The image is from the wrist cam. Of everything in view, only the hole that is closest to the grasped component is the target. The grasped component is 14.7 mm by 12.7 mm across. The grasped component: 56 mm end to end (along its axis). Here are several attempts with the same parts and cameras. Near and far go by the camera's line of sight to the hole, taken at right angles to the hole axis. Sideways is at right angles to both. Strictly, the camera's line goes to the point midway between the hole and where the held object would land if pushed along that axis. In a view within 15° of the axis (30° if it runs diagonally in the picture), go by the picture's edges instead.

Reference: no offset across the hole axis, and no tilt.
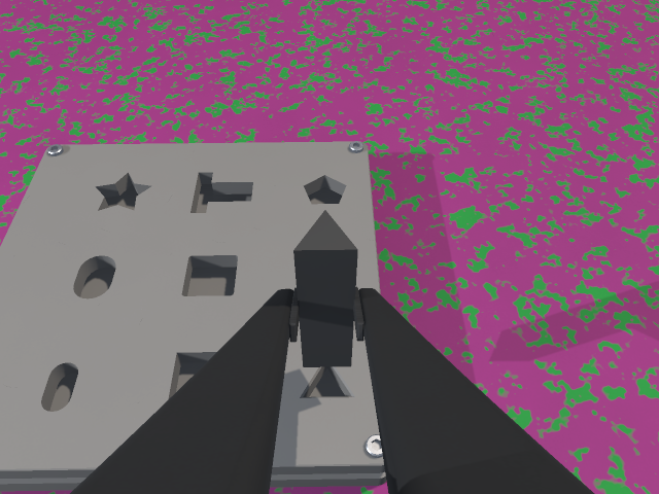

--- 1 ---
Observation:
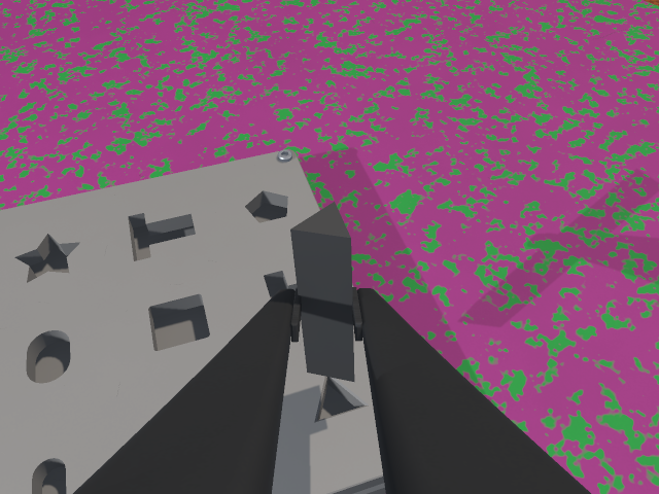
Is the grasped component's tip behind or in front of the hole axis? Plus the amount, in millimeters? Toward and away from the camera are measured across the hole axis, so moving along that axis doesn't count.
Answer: behind, 2 mm

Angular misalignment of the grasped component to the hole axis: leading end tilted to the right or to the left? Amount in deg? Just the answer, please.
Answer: right, 3 degrees

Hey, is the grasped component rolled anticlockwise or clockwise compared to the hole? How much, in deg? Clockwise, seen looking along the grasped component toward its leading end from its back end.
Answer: clockwise, 33 degrees

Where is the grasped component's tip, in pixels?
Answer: (334, 365)

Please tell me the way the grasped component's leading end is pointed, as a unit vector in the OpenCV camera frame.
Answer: [0.04, 0.75, 0.66]

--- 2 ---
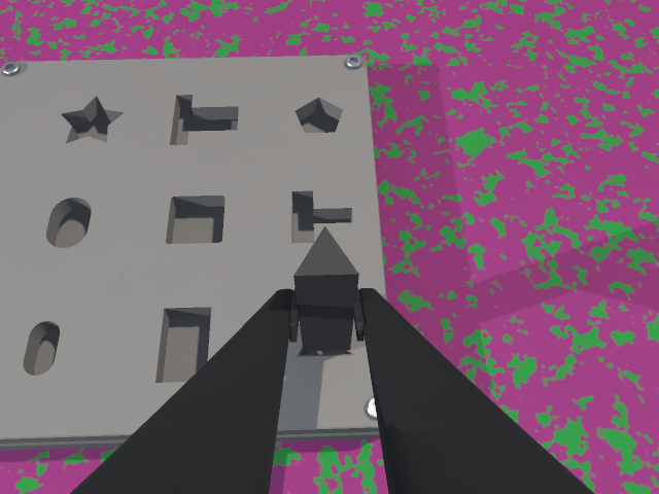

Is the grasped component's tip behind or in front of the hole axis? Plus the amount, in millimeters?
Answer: 0 mm

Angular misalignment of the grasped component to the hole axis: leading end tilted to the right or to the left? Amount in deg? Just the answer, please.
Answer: 0 degrees

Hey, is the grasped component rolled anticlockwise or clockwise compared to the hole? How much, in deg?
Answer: 0 degrees

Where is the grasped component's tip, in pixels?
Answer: (326, 337)

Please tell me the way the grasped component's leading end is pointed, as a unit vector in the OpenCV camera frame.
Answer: [0.00, 0.47, 0.88]

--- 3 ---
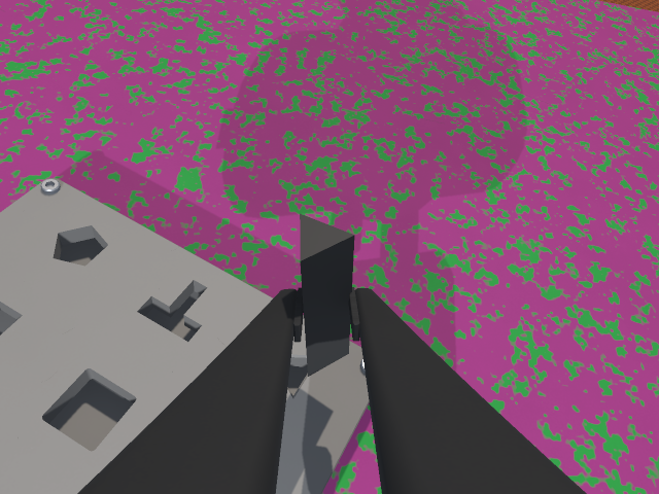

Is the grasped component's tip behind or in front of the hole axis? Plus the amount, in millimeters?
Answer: in front, 2 mm

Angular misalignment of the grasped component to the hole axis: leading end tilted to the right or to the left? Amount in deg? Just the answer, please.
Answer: right, 9 degrees

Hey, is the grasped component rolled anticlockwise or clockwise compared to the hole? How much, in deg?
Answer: clockwise, 30 degrees

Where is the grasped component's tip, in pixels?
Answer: (321, 354)

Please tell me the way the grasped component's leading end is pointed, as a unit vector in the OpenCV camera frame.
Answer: [0.00, 0.64, 0.77]

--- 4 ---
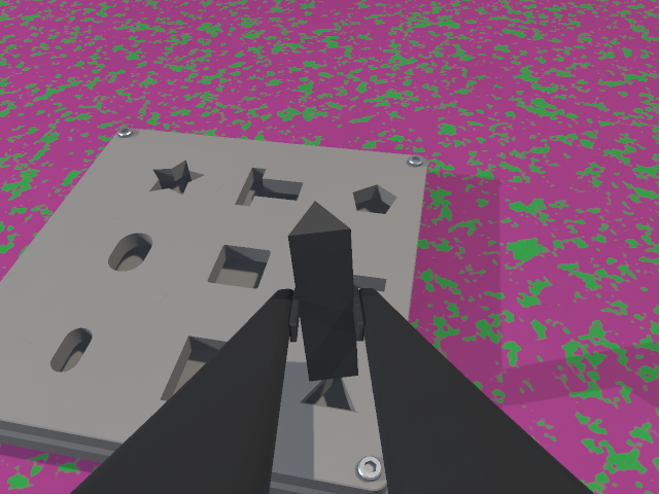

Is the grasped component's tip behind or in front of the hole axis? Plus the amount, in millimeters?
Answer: behind, 3 mm

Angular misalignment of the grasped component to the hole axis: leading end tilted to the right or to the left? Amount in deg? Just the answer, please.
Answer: right, 2 degrees

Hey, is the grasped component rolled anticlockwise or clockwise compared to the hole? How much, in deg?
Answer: anticlockwise, 17 degrees

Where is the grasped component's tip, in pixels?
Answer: (332, 367)

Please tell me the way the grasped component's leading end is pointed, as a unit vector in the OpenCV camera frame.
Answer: [0.07, 0.76, 0.65]

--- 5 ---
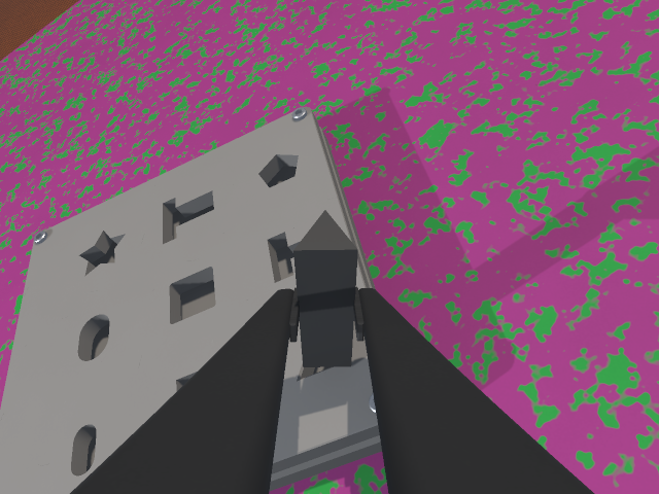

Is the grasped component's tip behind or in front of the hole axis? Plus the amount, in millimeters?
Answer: in front, 3 mm

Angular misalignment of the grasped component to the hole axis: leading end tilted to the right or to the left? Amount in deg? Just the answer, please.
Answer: left, 19 degrees

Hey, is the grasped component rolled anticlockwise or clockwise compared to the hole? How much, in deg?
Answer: clockwise, 11 degrees

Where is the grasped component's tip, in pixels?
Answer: (327, 354)

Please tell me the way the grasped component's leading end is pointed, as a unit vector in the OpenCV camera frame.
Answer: [0.00, 0.64, 0.77]

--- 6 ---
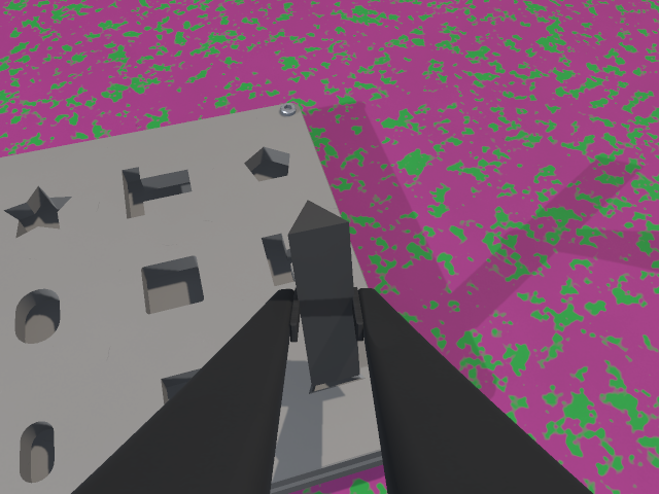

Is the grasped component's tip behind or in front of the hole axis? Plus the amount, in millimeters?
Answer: in front, 3 mm

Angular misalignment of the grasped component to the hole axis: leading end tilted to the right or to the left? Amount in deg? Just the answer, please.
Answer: right, 5 degrees

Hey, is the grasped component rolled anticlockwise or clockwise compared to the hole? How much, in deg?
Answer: clockwise, 2 degrees

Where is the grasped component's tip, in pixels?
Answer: (332, 369)

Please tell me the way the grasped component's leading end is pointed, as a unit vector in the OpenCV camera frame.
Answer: [0.08, 0.78, 0.62]

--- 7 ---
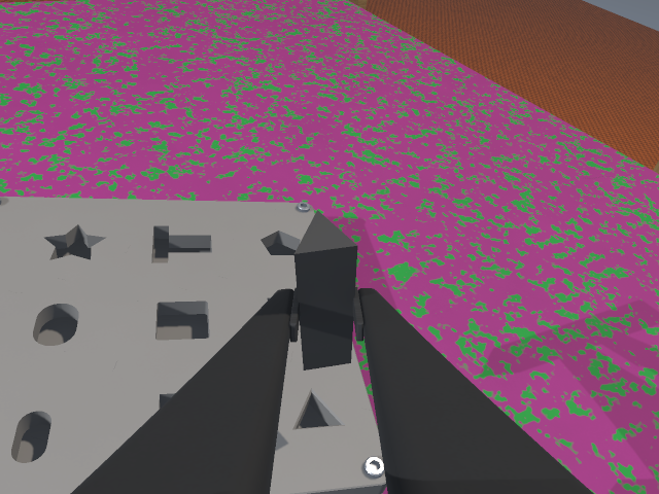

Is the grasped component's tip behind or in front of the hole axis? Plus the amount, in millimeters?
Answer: in front, 1 mm

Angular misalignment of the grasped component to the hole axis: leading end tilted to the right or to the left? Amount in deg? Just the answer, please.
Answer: right, 7 degrees

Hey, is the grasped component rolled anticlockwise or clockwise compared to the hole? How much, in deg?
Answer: clockwise, 1 degree

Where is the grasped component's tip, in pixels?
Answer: (325, 354)

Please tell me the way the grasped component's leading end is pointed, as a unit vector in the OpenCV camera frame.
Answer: [0.00, 0.64, 0.77]
